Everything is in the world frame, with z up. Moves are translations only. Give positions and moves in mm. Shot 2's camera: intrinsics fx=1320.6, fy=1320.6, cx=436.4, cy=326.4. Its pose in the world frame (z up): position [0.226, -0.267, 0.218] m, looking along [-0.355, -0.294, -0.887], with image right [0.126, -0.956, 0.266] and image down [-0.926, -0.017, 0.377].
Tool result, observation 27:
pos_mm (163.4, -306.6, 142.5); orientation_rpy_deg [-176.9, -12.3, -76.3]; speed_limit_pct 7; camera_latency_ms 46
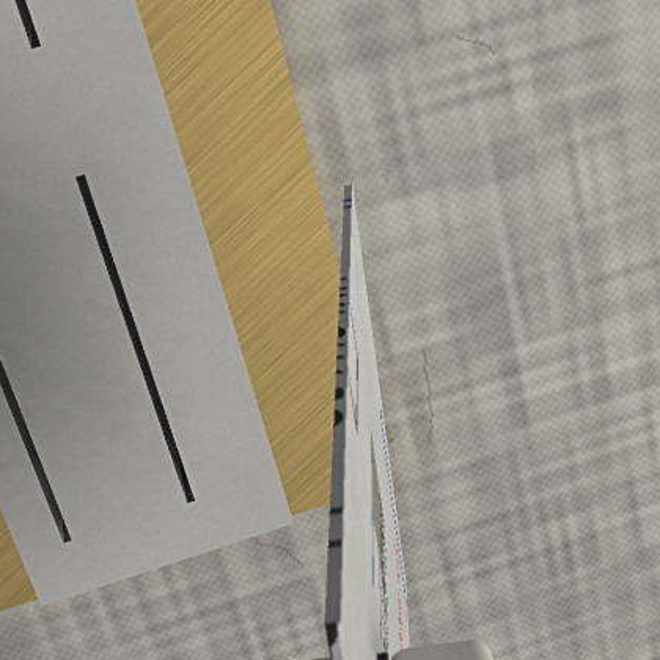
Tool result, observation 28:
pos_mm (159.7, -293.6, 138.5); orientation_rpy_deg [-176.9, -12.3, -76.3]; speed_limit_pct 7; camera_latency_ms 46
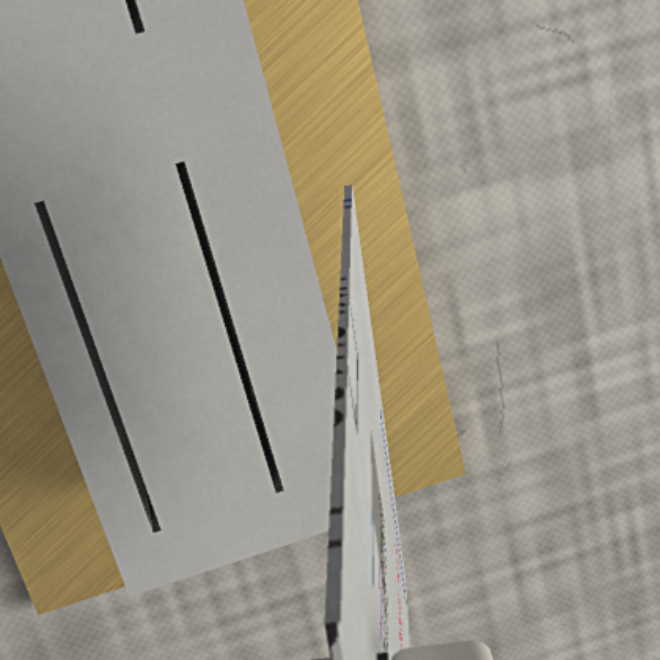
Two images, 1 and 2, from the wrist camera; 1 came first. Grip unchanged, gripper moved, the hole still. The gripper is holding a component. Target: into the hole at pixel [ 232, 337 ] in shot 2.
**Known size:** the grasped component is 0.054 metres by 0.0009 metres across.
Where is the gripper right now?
(159.7, -293.6, 138.5)
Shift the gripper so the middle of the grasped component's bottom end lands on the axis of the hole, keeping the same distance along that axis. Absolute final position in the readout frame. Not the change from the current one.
(152.8, -280.9, 138.5)
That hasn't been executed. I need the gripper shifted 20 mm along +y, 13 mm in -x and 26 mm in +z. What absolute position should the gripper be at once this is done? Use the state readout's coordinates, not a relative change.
(146.7, -273.6, 164.5)
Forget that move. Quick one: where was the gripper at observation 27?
(163.4, -306.6, 142.5)
